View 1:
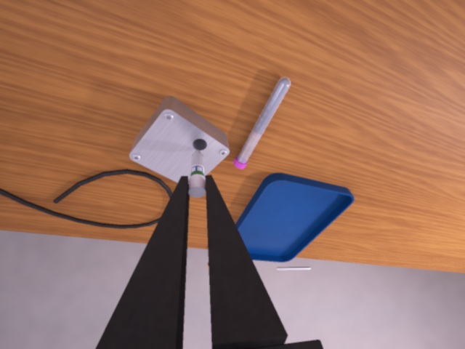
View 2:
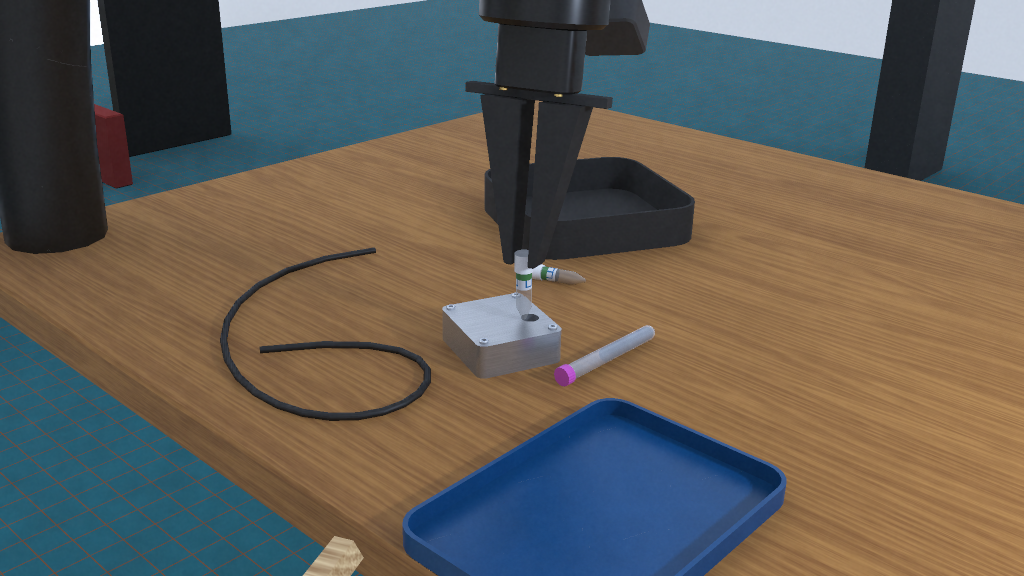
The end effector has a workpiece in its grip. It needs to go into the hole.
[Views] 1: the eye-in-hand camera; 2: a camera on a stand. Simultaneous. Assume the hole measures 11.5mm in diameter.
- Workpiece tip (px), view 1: (197, 150)
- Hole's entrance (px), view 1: (199, 144)
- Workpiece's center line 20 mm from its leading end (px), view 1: (197, 167)
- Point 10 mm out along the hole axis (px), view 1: (199, 152)
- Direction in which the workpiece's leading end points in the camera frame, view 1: [-0.10, -0.71, 0.70]
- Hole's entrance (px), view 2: (529, 317)
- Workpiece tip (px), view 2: (523, 318)
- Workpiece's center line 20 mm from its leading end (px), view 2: (523, 290)
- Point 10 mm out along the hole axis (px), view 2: (530, 303)
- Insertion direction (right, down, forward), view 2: [-0.02, 0.91, 0.41]
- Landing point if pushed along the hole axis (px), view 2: (523, 320)
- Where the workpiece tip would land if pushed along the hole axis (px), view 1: (197, 149)
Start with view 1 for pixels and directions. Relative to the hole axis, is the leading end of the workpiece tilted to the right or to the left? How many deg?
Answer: 0 degrees
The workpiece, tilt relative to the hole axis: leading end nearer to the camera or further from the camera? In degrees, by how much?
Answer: 2 degrees nearer
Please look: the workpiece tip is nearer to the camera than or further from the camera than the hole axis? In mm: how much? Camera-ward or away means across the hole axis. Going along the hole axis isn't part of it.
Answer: 5 mm further
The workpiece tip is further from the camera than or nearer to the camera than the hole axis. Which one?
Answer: Further
